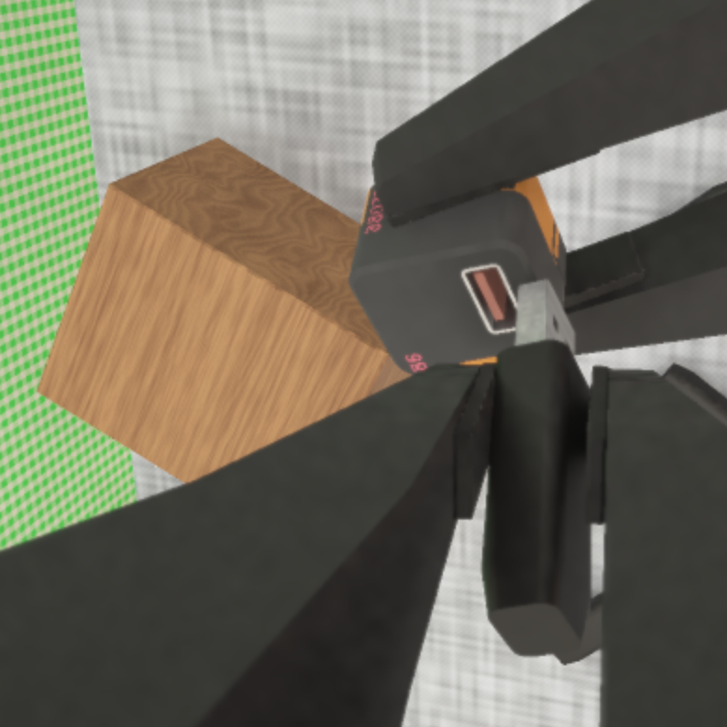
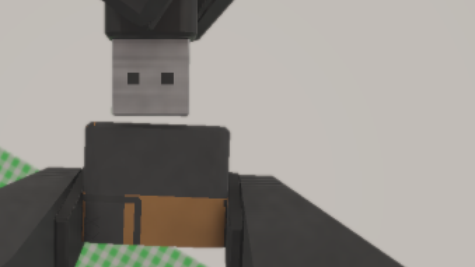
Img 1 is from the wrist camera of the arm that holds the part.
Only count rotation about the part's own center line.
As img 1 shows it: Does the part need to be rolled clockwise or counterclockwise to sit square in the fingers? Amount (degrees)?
clockwise, 18.4 deg

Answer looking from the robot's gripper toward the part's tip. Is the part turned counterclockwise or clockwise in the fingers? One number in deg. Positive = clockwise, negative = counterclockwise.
-18.4

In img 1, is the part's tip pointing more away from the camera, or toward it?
away

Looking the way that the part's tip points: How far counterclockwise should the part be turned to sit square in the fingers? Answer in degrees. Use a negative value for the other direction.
-18.4

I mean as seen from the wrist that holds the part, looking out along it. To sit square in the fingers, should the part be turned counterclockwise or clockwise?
clockwise
